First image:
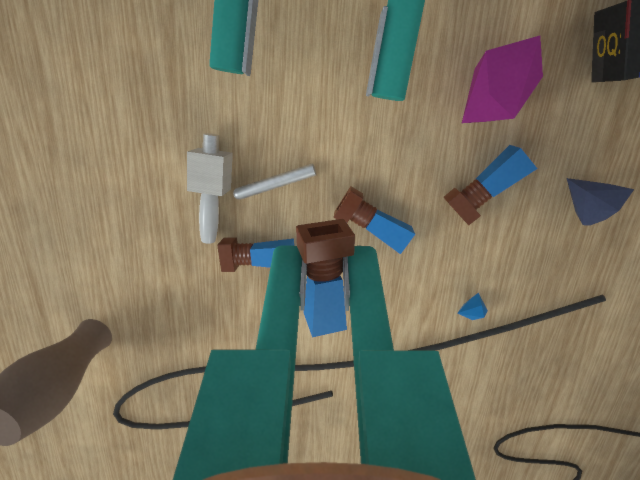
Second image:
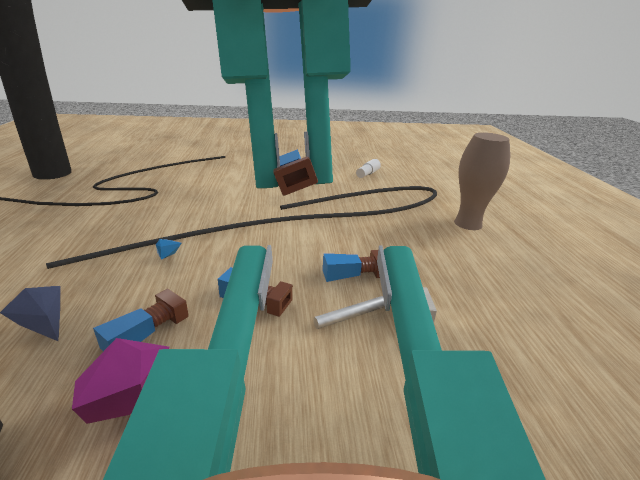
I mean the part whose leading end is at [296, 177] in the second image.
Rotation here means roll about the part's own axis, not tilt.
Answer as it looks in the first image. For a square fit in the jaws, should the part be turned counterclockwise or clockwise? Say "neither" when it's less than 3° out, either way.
clockwise
